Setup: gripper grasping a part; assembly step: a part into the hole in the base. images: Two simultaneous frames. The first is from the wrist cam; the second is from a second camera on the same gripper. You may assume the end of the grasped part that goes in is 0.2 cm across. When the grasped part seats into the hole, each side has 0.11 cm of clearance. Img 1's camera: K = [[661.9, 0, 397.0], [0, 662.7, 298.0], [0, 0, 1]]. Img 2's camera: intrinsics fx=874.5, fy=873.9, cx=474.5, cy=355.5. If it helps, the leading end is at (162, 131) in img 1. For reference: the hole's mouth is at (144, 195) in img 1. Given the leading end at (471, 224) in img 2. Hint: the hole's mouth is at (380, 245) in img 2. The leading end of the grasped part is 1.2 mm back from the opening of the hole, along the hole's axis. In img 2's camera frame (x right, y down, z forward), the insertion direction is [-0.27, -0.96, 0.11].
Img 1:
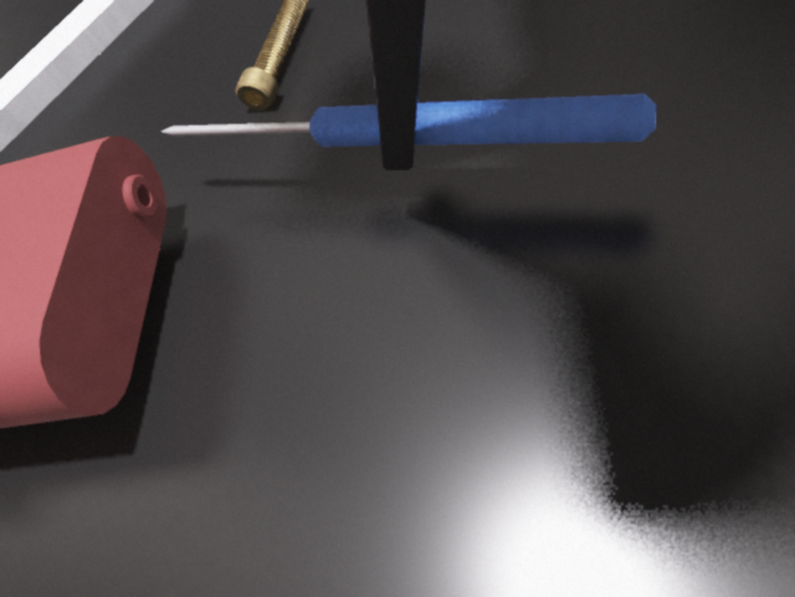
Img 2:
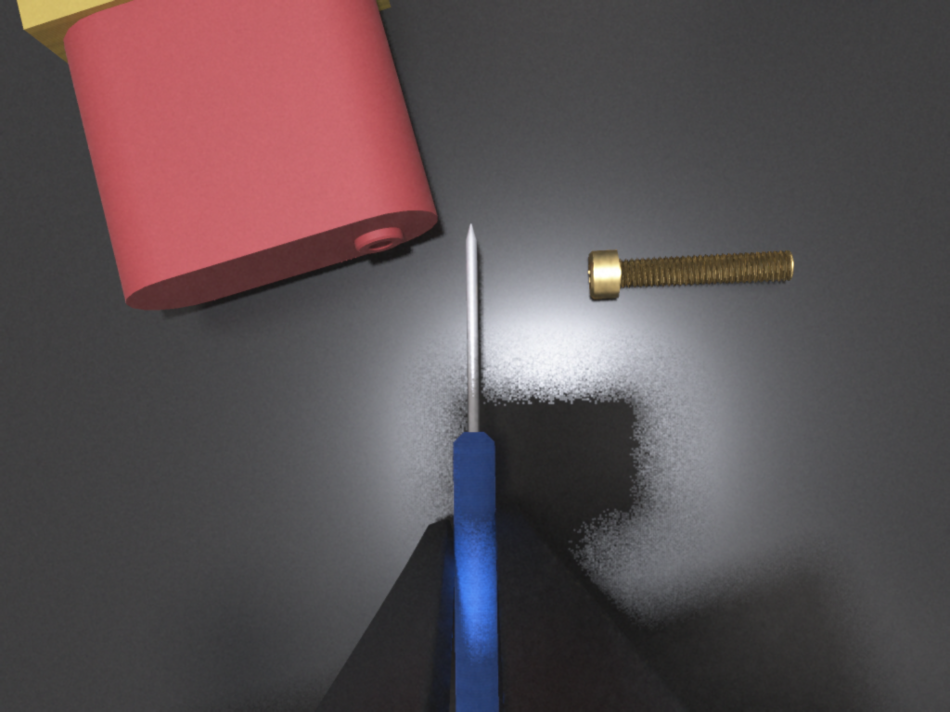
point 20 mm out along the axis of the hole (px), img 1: (231, 175)

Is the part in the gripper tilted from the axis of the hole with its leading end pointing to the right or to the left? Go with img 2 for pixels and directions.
right

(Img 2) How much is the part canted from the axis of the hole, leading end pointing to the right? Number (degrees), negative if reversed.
15

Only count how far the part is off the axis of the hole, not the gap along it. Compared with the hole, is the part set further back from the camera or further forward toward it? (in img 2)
Further forward
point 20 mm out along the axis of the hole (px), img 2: (409, 349)
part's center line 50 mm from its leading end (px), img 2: (474, 501)
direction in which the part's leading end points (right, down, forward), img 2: [-0.01, -1.00, 0.08]
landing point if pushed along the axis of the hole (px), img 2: (469, 217)

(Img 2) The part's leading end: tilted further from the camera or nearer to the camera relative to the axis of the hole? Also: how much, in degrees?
nearer, 2°

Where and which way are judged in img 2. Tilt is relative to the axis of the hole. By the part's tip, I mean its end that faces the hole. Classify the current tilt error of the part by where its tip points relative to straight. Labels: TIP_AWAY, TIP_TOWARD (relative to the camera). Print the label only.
TIP_TOWARD
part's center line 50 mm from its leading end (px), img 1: (371, 125)
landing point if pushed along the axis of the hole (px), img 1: (157, 132)

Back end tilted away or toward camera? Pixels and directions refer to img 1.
toward

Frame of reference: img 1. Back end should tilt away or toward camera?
away

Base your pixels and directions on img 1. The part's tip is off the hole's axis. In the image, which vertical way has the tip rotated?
Up
